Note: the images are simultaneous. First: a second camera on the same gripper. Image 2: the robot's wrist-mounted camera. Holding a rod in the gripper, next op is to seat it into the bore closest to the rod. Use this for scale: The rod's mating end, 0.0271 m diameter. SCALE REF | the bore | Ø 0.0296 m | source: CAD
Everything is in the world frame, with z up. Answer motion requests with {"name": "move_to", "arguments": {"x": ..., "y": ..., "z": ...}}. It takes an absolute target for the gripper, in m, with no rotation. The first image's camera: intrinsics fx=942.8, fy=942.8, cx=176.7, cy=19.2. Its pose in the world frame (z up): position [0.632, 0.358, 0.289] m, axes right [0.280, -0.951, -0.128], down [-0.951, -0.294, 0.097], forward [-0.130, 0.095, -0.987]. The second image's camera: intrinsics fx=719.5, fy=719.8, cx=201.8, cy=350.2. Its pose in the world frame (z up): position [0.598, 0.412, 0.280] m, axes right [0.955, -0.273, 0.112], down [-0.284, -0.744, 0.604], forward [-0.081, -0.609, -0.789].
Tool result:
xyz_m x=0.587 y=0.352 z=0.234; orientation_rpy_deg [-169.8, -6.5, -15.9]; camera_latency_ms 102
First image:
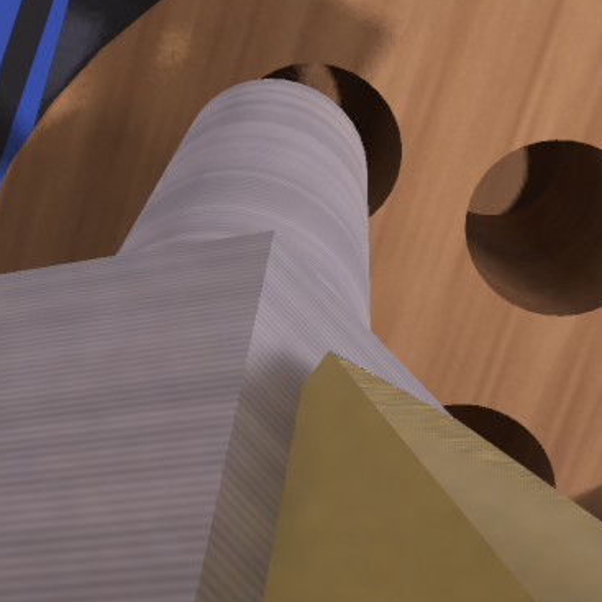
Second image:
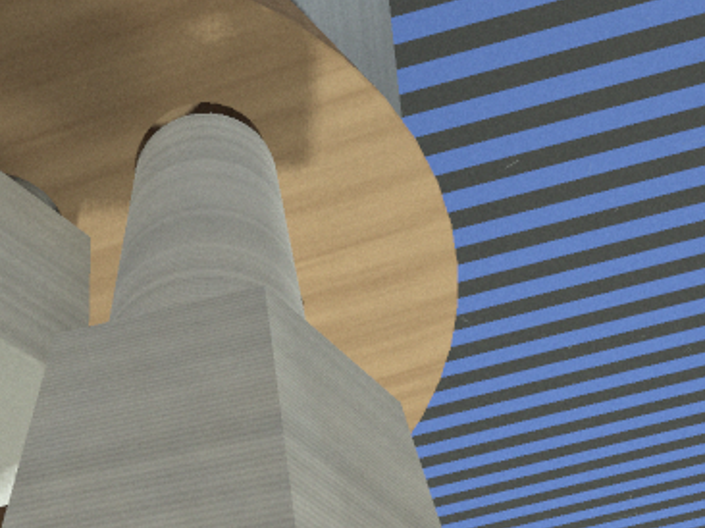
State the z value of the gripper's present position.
0.234 m
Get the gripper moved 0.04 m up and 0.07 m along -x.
{"name": "move_to", "arguments": {"x": 0.517, "y": 0.352, "z": 0.274}}
